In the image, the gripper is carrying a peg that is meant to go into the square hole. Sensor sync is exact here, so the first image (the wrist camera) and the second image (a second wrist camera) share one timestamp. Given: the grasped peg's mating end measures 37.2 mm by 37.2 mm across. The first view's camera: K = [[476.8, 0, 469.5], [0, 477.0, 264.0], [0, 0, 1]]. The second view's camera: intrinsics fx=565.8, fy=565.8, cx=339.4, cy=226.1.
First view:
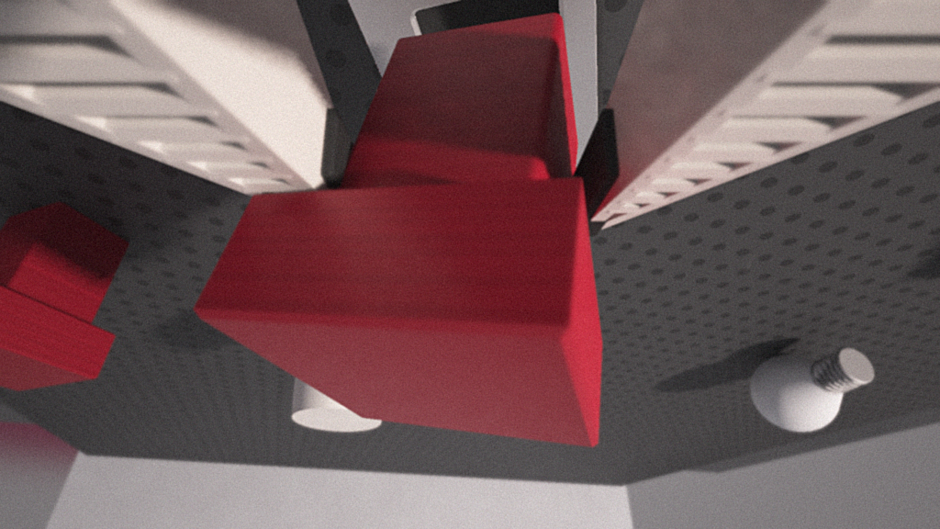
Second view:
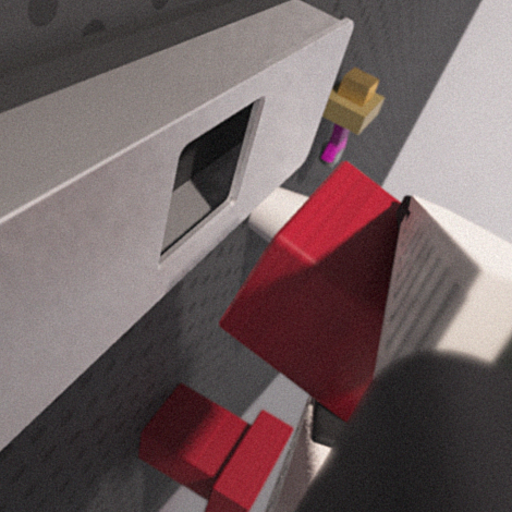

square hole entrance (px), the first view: [496, 62]
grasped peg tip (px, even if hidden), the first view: [494, 95]
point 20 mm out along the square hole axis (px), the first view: [498, 108]
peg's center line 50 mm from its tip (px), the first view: [453, 271]
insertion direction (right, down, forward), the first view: [0.00, -0.84, 0.54]
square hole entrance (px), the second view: [213, 181]
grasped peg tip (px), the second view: [281, 240]
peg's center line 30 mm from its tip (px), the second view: [378, 314]
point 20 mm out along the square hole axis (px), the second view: [279, 217]
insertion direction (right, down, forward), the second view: [-0.87, -0.48, 0.11]
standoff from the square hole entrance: 24.5 mm
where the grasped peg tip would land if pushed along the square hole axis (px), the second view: [197, 193]
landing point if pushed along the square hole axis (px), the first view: [491, 37]
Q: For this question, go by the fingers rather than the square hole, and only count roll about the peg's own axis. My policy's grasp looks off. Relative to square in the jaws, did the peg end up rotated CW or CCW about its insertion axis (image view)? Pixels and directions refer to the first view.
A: CCW
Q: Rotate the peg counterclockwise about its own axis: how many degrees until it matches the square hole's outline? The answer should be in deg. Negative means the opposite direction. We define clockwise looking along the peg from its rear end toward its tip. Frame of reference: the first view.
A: -3
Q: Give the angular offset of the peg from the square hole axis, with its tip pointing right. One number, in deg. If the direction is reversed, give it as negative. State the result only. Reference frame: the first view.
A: 10
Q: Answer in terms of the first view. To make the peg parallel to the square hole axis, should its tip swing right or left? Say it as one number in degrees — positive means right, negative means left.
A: -10
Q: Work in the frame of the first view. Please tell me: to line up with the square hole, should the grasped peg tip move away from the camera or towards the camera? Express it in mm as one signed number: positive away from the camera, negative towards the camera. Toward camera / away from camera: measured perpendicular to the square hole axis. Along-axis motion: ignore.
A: 7.6
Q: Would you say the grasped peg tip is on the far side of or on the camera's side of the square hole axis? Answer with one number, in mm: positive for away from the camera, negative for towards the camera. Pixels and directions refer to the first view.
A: -7.6
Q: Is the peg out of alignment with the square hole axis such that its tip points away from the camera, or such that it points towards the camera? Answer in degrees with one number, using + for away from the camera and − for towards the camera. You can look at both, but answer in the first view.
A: -1
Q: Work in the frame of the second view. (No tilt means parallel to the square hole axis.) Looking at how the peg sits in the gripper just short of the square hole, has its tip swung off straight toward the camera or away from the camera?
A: Its tip has swung 7° toward the camera.
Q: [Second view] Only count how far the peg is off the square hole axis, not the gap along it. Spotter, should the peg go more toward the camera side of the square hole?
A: No
